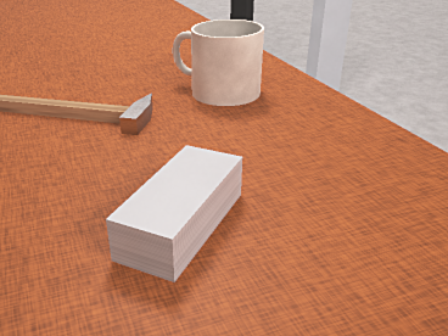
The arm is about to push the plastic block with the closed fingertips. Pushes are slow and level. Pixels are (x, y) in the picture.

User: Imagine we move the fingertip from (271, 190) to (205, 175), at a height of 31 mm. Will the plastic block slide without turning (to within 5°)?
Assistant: No
